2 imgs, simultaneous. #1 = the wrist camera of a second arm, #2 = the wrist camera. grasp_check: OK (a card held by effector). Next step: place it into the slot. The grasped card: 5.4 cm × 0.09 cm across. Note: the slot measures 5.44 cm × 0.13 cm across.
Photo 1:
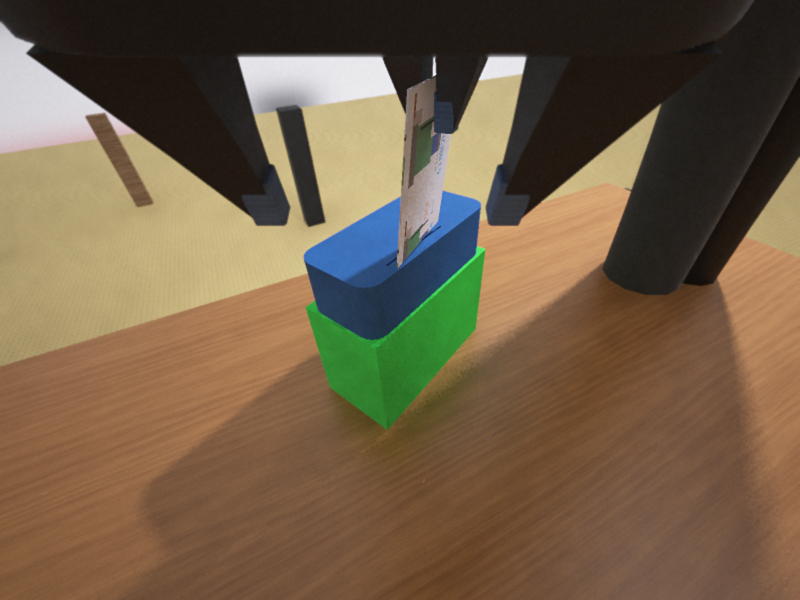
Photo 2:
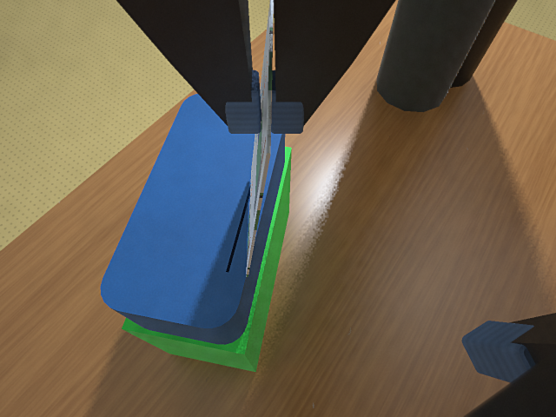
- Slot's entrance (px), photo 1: (415, 244)
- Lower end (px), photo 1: (418, 242)
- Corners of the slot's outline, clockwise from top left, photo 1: (386, 264), (439, 226), (440, 227), (388, 265)
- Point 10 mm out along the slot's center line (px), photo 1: (415, 229)
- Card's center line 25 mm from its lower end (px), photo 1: (423, 205)
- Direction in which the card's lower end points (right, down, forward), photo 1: [-0.06, 0.70, 0.71]
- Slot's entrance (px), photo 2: (242, 216)
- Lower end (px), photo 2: (249, 218)
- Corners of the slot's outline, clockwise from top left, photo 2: (254, 171), (256, 171), (229, 270), (226, 269)
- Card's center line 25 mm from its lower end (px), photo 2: (253, 190)
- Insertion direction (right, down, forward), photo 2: [0.00, 0.49, 0.87]
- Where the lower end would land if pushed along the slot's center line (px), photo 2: (250, 222)
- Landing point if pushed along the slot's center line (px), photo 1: (419, 248)
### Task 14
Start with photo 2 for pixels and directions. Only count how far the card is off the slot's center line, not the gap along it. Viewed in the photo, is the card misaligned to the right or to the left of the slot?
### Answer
Right
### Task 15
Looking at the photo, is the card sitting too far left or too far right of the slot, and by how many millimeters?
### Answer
Too far right, 3 mm
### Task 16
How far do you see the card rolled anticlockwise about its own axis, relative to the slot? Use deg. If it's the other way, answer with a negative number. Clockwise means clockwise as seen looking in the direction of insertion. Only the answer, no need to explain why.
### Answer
+11
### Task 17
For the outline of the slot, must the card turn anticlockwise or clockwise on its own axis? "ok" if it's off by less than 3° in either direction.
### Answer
Clockwise
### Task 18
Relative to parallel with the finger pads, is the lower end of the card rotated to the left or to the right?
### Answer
Left
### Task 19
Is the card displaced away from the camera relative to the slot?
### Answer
No
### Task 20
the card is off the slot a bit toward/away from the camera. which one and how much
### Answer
toward, 4 mm
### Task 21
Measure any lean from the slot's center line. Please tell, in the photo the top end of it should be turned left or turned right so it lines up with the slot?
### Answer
left
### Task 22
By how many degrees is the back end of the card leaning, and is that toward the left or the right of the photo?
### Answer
7°, toward the right.
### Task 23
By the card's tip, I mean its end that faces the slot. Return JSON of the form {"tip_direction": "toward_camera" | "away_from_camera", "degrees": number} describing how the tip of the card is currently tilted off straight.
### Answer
{"tip_direction": "away_from_camera", "degrees": 3}
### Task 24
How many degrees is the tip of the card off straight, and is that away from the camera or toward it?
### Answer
3°, away from the camera
